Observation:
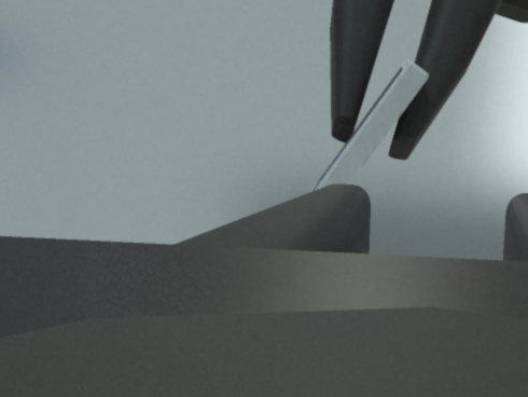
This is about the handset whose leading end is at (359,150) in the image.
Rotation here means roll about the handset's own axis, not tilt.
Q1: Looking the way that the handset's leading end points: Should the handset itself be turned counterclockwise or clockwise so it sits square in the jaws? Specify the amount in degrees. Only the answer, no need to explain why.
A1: Clockwise, 18.6 deg
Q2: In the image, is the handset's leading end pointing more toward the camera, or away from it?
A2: Toward
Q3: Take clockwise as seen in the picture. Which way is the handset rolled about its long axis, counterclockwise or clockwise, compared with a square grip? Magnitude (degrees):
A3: Clockwise, 18.6 deg
